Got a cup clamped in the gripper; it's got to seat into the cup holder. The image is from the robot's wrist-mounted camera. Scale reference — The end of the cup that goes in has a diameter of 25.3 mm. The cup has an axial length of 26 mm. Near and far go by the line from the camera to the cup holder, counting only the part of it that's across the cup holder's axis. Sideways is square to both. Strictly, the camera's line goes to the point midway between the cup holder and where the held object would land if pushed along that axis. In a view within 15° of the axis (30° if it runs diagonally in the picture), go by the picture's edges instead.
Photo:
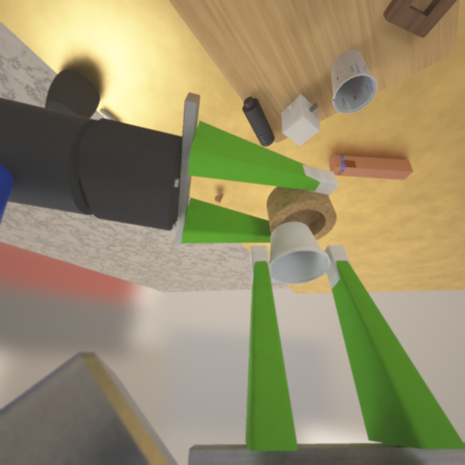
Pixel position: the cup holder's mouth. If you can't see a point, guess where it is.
(302, 225)
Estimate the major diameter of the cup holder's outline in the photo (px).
46 px
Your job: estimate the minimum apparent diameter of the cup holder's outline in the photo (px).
28 px
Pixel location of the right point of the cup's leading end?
(309, 230)
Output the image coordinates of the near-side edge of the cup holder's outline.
(299, 210)
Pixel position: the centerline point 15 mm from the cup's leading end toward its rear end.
(294, 253)
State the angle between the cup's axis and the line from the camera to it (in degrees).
50 deg
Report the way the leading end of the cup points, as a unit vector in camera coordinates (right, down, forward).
[0.00, -0.73, 0.68]
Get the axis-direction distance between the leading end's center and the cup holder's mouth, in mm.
4 mm
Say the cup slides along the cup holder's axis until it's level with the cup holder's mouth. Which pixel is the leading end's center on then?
(289, 230)
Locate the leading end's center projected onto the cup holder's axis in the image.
(304, 230)
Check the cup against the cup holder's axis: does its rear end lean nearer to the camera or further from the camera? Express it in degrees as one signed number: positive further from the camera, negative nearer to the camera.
-2
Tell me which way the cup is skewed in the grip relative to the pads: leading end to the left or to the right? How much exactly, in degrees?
0 deg
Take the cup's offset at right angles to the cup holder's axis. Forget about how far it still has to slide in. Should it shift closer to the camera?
Yes
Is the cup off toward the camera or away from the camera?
away from the camera
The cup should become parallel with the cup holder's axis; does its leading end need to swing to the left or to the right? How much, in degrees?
right, 1 deg
